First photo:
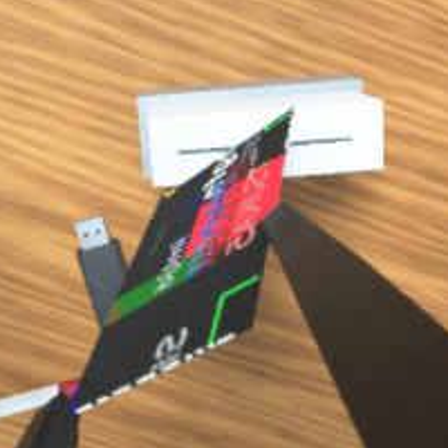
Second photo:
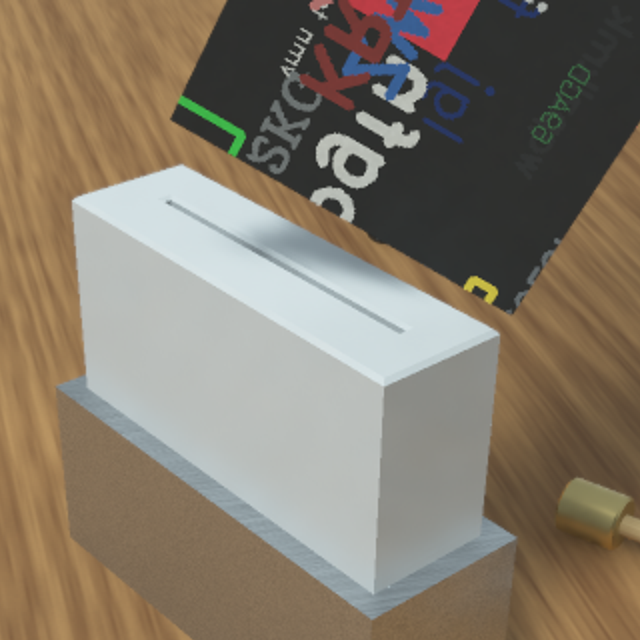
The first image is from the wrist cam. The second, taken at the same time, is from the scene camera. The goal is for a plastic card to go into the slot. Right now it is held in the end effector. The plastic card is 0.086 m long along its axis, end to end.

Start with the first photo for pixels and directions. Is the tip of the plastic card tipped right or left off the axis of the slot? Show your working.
Tip at (222, 156)
50 mm back along its center line: (186, 263)
If it were straight, that would be at (243, 194)
The difference has a component of 54.0 px left
At about 4.28 px/mm, that's 54.0 / 4.28 = 12.6 mm
Its tail end leans asin(12.6 / 50) = 15° that way, so its tip points right
Answer: right
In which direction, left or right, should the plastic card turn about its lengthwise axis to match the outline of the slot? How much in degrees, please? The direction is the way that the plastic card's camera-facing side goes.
38 deg right
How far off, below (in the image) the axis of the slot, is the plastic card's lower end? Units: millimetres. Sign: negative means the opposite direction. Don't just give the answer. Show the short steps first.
Tip at (222, 156), slot at (264, 146)
Gap along the axis ≈ 11.7 mm
Pushed straight in, it lands at (218, 150)
Its miss has a component of 3.7 px down in the image
Scale that way ≈ 3.16 px/mm
Offset = 3.7 / 3.16 = 1.2 mm
Answer: 1.2
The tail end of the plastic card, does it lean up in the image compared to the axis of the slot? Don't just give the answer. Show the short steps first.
Tip at (222, 156)
50 mm back along its center line: (186, 263)
If it were straight, that would be at (243, 194)
The difference has a component of 74.7 px down in the image
At about 4.12 px/mm, that's 74.7 / 4.12 = 18.1 mm
Its tail end leans asin(18.1 / 50) = 21° that way, so its tip points up in the image
Answer: no
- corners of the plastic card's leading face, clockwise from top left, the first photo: (162, 196), (289, 108), (291, 110), (164, 198)
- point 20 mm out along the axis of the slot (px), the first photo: (275, 157)
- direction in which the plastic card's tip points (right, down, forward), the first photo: [0.25, -0.56, 0.79]
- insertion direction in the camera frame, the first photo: [0.00, -0.23, 0.97]
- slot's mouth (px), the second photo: (276, 258)
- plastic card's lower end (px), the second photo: (343, 218)
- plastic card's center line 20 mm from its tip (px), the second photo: (414, 93)
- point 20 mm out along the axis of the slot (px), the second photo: (276, 129)
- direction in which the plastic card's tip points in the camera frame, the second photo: [-0.46, 0.73, 0.50]
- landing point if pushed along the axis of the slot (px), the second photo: (341, 294)
